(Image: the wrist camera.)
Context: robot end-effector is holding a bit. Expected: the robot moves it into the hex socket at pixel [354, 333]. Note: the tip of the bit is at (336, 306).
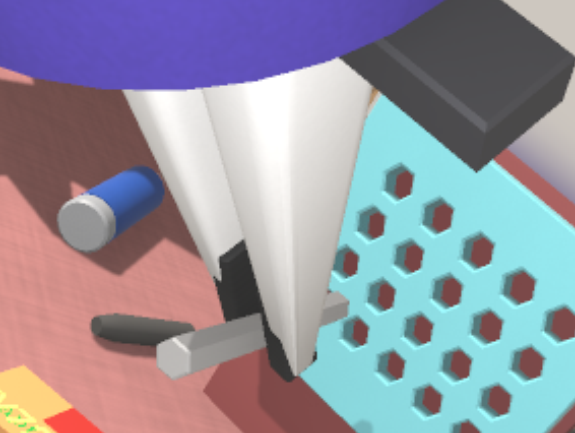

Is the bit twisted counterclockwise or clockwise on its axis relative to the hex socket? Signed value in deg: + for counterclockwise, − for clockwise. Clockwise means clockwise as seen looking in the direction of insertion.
+0.2
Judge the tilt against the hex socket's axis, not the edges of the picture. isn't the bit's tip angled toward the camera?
no
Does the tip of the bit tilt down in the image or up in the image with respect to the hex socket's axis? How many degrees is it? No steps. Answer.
up, 5.8°
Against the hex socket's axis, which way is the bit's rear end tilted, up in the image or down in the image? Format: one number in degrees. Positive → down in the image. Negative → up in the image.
+5.8
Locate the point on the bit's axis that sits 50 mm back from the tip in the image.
(243, 336)
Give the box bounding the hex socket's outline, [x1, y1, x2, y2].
[341, 317, 367, 348]
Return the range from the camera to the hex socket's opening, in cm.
22.9 cm
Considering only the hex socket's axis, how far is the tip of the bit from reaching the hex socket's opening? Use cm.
1.11 cm
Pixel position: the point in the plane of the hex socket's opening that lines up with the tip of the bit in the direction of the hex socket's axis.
(357, 305)
